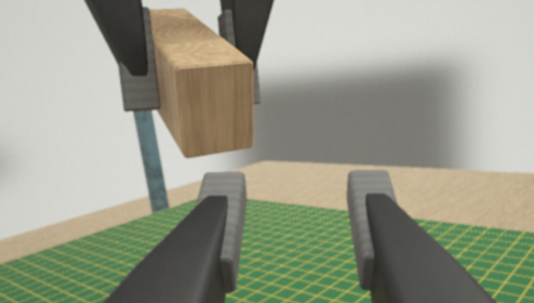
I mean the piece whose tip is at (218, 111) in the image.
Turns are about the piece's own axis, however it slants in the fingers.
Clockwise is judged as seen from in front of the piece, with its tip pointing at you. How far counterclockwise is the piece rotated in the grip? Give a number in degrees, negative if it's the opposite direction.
4

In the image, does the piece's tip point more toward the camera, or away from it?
toward
